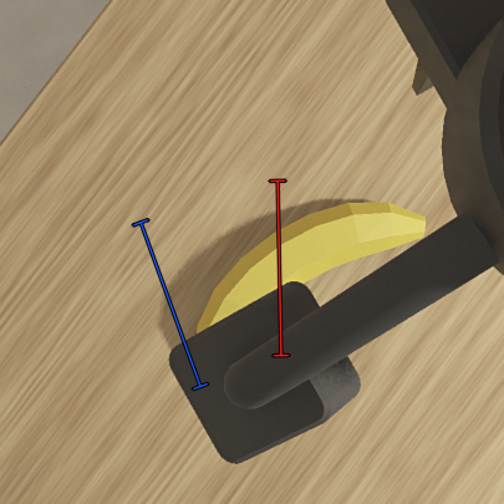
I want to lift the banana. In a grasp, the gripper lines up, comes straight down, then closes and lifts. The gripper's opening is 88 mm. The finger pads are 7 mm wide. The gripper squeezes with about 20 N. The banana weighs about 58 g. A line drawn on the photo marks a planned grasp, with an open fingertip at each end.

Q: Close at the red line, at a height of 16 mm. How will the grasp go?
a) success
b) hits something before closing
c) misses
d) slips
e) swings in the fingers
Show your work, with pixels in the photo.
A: Open fingertips: (277, 180) and (281, 355)
Way in: clear.
The fingers overlap it by 9 mm from their tips.
They meet a corner or a slope.
That's too steep for friction to hold.
Answer: d
